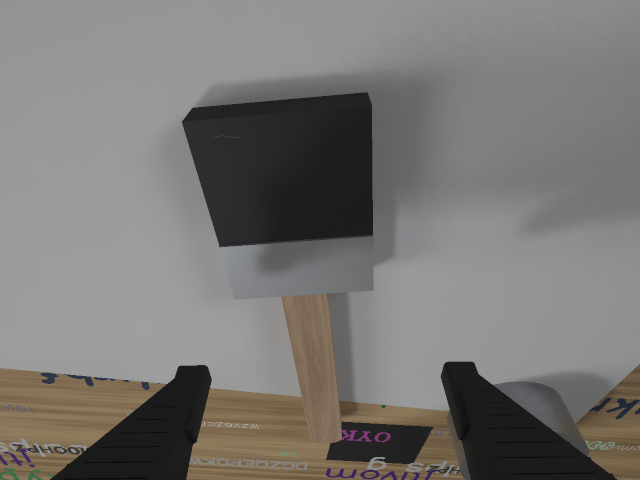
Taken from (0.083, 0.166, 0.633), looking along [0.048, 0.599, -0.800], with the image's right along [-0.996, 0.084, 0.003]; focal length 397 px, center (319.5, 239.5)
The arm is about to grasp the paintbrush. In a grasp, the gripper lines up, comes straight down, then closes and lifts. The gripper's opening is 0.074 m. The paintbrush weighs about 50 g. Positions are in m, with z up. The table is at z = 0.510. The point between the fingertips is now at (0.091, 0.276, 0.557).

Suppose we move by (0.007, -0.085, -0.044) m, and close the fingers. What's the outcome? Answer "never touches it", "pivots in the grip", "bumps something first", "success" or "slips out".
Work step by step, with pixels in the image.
Open fingertips: (146, 59) and (408, 53)
Their height above the table: 0.003 m
Way in: clear.
Between the pads: nothing. They close 0.008 m to the side of it.
Answer: never touches it
